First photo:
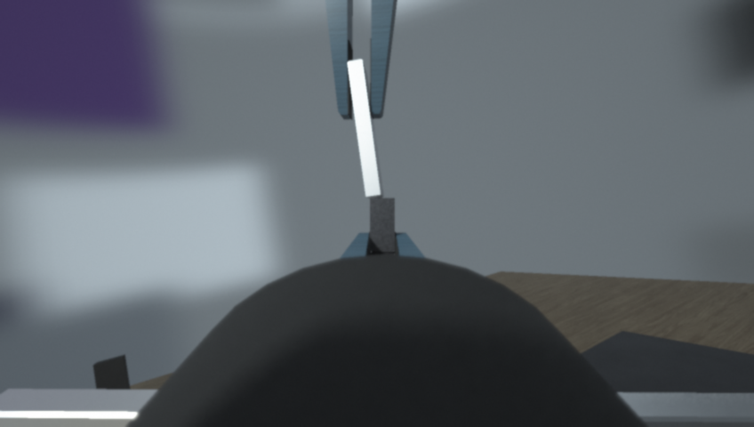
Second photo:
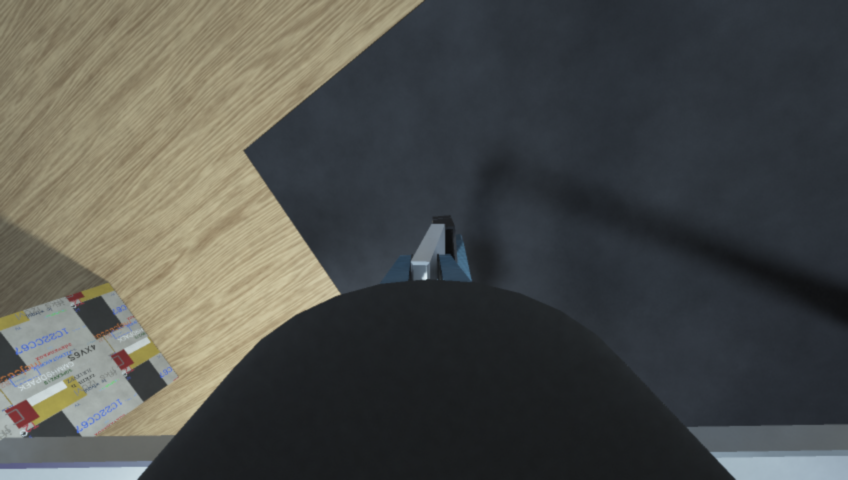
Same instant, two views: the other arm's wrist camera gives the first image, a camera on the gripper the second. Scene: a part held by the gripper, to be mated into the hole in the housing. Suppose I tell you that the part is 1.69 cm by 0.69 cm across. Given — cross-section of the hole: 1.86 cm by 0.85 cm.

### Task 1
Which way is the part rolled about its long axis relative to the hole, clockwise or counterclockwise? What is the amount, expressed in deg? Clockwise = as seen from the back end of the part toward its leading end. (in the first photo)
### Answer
clockwise, 4 deg

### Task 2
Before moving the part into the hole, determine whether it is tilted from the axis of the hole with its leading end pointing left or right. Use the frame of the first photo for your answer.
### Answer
right

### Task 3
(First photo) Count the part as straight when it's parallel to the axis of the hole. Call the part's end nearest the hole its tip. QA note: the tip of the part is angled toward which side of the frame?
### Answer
Right

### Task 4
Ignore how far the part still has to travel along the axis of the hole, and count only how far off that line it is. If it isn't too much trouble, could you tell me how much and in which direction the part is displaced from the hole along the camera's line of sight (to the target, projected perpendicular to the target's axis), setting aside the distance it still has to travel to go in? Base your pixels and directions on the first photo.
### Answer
4 mm away from the camera

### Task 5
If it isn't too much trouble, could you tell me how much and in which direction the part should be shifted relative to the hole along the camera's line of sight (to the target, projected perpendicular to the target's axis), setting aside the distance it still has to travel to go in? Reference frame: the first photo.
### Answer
4 mm toward the camera

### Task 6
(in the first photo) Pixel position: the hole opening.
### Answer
[382, 199]

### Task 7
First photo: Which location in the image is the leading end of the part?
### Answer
[375, 198]

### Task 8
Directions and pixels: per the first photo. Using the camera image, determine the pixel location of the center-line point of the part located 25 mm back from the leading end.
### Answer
[368, 147]

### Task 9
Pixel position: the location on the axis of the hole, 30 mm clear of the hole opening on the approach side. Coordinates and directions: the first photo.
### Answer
[383, 136]

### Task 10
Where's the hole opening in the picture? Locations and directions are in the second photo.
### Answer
[445, 246]

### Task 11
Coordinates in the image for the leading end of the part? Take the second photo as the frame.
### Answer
[438, 239]

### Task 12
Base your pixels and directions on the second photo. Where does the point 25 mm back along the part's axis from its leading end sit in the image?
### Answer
[433, 252]

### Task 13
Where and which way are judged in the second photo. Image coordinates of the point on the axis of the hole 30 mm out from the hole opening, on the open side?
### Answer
[450, 263]

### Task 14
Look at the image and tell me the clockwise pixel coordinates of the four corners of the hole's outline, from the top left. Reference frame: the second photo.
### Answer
[436, 230], [452, 228], [455, 262], [439, 263]

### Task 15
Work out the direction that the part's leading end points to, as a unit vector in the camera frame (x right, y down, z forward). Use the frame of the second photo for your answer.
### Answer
[0.14, -0.25, 0.96]

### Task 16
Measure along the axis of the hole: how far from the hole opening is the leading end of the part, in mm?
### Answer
1 mm

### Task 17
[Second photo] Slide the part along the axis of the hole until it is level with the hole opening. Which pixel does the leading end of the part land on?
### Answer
[438, 239]

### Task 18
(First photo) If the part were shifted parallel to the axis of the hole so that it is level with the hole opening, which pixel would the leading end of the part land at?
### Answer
[375, 199]

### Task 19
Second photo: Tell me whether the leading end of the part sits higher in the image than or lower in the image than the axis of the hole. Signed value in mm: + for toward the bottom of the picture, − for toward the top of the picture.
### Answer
-4
